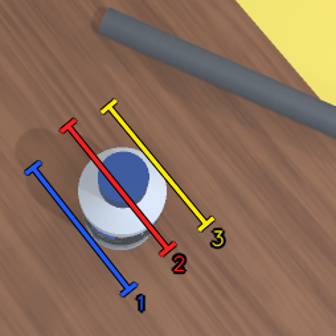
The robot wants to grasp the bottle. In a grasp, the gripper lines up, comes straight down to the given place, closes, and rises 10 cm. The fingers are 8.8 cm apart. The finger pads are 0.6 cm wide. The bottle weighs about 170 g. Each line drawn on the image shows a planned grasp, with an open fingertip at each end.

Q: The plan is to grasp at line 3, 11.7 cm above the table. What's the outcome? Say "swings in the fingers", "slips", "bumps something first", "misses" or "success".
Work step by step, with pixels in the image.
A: Open fingertips: (108, 106) and (206, 224)
Way in: clear.
Between the pads: nothing. They close 0.5 cm to the side of it.
Answer: misses
